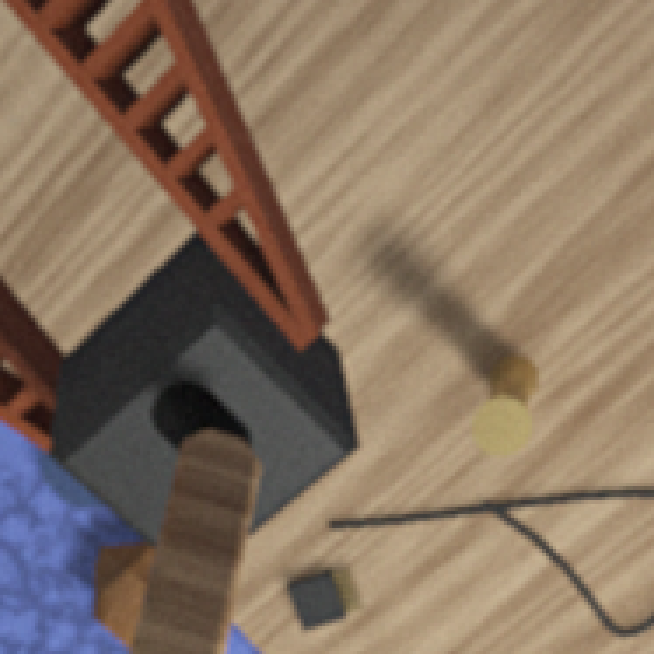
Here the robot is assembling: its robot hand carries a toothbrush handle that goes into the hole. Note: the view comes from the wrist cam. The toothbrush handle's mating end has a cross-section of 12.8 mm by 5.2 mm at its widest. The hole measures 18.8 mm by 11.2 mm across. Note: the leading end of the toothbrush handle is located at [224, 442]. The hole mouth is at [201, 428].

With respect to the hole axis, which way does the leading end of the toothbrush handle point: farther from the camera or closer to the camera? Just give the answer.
closer

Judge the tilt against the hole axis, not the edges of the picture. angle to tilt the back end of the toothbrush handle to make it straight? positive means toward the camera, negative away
+8°

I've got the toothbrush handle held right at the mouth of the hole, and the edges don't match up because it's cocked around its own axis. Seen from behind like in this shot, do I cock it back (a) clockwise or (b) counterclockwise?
a

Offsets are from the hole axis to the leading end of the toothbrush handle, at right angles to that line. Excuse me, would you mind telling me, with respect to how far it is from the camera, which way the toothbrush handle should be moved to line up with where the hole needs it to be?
Farther from the camera

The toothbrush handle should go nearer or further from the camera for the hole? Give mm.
Further, 3 mm.

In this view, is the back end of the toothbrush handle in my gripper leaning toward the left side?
Yes

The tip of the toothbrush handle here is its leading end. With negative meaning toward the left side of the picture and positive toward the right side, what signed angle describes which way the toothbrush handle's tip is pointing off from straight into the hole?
+10°
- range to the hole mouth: 24.9 cm
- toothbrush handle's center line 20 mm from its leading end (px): [206, 524]
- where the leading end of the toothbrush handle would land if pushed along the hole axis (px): [222, 408]
